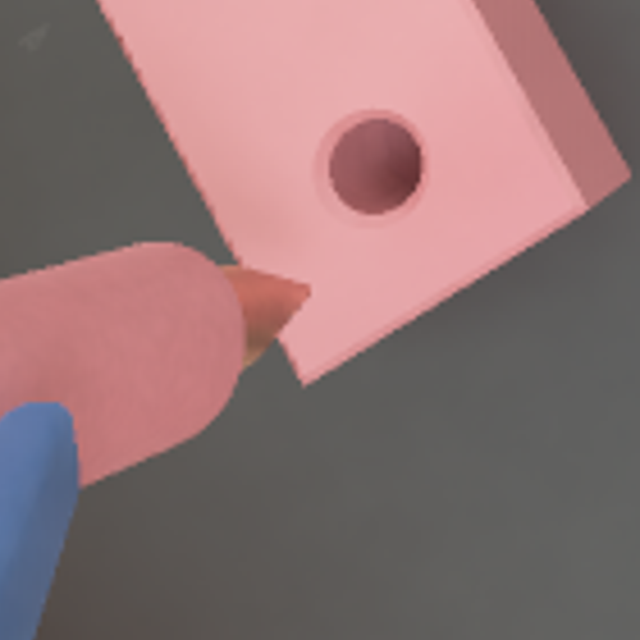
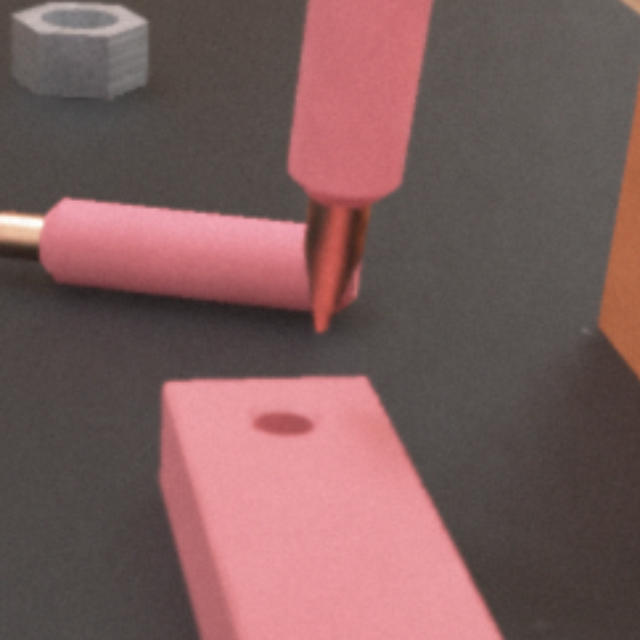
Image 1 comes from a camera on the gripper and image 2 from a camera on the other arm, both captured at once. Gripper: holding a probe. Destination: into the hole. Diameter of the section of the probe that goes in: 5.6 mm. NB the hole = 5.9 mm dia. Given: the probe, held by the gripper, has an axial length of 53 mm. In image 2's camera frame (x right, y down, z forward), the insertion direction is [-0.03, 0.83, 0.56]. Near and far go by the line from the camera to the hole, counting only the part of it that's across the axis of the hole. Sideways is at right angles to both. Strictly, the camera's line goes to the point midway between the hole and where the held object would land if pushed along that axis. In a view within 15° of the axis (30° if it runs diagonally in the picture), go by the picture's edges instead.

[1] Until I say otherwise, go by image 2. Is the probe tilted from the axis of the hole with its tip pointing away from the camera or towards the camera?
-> away
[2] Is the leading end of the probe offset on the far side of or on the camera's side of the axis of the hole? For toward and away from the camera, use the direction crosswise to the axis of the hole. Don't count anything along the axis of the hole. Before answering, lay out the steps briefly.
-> Image 2: tip at (320, 330), hole at (284, 418)
Image 1: tip at (304, 291), hole at (371, 168)
Let g be the gap along the axis, d the offset away from image 2's camera, and s the offset to the right in image 2
s ≈ 2.8 mm
In image 2 it looks 8.5 mm out along the axis: 0.9 g + 0.43 d = 8.5
In image 1 it looks 4.8 mm across the axis (down is positive): 0.99 d - 0.12 s = 4.8
Solving: g = 7.0 mm, d = 5.2 mm
So: far side
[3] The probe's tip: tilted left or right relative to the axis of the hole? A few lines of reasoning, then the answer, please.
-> Tip at (320, 330)
30 mm back along its center line: (368, 15)
If it were straight, that would be at (348, 3)
The difference has a component of 20.6 px right
At about 11.81 px/mm, that's 20.6 / 11.81 = 1.7 mm
Its rear end leans asin(1.7 / 30) = 3° that way, so its tip points left
So: left
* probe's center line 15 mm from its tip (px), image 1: (160, 342)
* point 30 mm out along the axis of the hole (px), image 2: (307, 100)
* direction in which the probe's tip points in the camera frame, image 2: [-0.08, 0.77, 0.63]
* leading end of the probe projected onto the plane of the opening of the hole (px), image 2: (315, 397)
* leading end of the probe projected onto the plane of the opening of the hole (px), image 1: (351, 263)
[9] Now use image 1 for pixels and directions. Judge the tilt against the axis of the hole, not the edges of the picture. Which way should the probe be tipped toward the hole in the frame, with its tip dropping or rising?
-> rising
